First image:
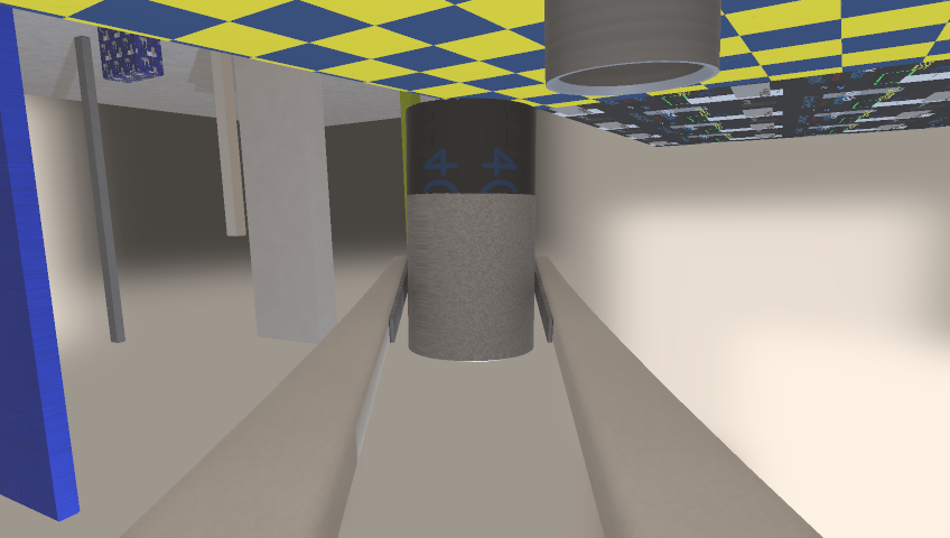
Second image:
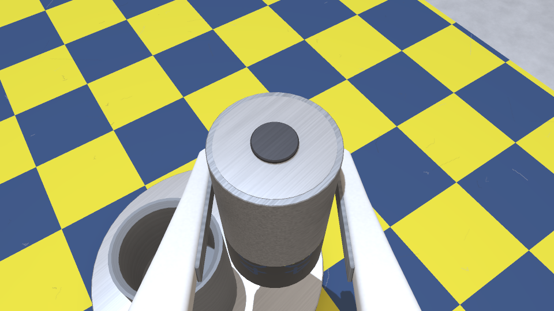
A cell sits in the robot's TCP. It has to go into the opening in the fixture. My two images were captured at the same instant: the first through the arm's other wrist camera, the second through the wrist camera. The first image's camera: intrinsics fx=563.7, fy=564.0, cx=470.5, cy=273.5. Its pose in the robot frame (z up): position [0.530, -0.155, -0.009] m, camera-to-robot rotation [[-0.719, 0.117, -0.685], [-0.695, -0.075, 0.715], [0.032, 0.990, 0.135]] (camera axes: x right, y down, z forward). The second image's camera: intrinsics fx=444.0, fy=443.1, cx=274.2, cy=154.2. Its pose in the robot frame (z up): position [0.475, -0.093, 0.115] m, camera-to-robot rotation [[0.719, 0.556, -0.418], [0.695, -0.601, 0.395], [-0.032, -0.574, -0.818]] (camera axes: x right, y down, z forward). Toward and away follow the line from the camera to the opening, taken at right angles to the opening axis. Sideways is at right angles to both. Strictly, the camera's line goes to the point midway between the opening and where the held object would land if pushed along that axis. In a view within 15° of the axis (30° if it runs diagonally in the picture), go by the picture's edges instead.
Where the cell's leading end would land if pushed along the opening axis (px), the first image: (470,85)

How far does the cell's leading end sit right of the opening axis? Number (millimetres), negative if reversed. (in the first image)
-39.7

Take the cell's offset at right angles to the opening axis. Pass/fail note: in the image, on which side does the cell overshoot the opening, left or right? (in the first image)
Left
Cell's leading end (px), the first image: (471,110)
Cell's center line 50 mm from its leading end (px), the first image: (471,305)
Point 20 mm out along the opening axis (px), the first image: (628,161)
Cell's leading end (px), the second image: (274,241)
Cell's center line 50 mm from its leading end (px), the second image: (274,167)
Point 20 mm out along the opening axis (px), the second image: (151,223)

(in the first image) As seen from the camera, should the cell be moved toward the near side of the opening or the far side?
far

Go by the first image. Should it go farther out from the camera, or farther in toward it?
Farther out from the camera, 6.6 mm.
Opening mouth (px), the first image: (629,80)
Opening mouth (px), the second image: (165,247)
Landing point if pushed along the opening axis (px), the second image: (275,248)

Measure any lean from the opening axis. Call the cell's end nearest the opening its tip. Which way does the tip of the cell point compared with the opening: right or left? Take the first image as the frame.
Right

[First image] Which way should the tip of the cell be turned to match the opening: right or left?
Left

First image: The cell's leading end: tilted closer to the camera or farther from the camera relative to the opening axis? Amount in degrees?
Farther, 2 degrees

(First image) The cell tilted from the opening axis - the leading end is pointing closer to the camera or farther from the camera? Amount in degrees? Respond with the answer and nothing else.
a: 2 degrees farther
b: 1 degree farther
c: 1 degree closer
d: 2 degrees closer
a
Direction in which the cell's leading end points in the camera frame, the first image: [0.00, -0.99, -0.10]

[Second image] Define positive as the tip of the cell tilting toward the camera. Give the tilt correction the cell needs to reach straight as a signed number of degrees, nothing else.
2

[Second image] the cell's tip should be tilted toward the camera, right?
yes
